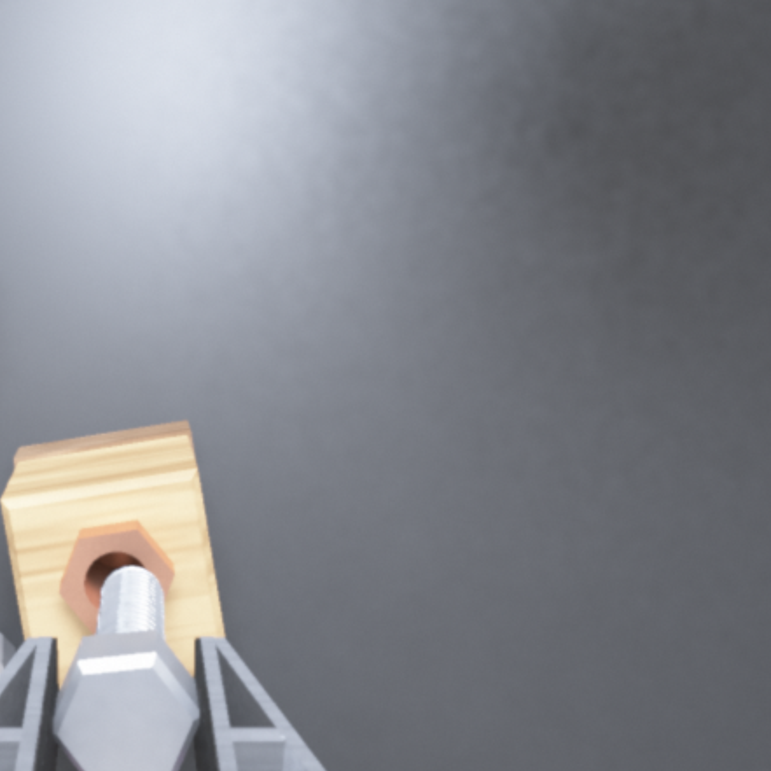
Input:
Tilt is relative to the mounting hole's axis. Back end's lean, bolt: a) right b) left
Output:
b
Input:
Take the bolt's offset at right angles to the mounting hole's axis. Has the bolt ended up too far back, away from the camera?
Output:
No
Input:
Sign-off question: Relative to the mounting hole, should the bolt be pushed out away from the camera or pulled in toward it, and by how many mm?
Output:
Out away from the camera, 1 mm
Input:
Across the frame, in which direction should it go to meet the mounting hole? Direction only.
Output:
left
